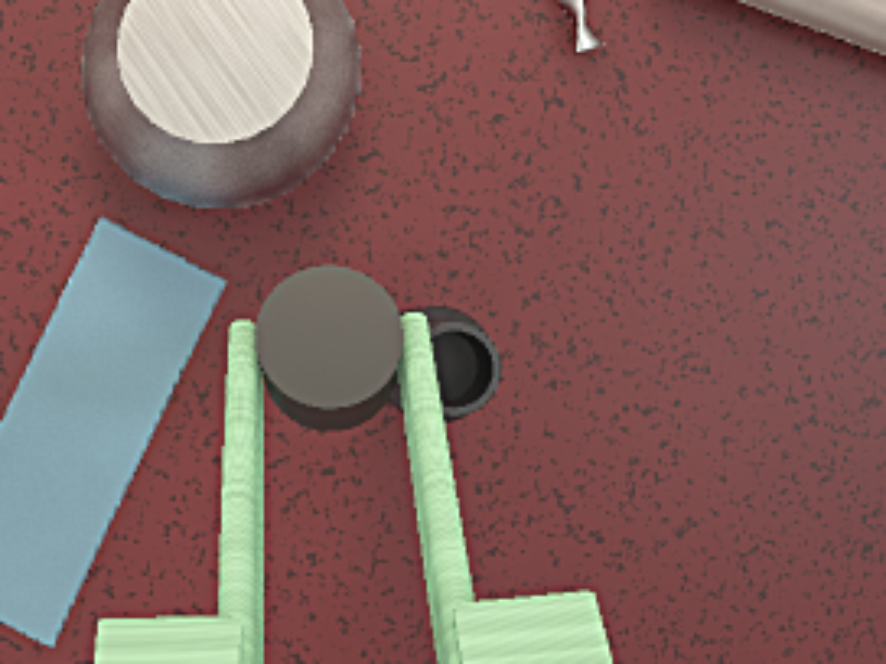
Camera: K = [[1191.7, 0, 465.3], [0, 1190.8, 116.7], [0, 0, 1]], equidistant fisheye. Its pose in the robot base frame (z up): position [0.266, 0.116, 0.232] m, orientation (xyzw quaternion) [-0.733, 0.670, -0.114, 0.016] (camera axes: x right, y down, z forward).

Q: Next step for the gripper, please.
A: Tilt the gripped component's tail end 2 degrees right and 16 degrees down in the image, pivoting on its leading end. Move the gripped component 17.4 mm right. Then slide it straight on.
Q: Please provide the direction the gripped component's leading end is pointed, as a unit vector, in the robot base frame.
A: [-0.27, -0.06, -0.96]
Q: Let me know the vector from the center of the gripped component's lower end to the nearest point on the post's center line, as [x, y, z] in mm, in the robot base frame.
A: [0.8, -17.4, 0.0]
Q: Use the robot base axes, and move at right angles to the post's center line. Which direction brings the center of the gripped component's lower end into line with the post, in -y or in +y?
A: -y
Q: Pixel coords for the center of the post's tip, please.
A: (455, 369)
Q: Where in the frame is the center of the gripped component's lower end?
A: (330, 365)
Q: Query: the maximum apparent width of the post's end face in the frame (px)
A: 94
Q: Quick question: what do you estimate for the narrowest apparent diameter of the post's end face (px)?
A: 93
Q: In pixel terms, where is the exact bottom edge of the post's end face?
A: (455, 416)
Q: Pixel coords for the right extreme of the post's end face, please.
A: (501, 368)
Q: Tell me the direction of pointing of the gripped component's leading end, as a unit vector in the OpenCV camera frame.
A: [-0.10, 0.44, 0.89]
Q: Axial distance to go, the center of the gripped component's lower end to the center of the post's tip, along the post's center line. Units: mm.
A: Unclear from nearly end-on: about 0 to 13 mm. A side view would settle it.
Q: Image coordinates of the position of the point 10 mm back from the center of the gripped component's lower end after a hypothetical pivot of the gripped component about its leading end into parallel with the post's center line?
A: (332, 368)
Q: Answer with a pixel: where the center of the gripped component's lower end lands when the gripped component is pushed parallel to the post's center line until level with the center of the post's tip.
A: (329, 365)
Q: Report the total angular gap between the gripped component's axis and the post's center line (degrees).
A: 16
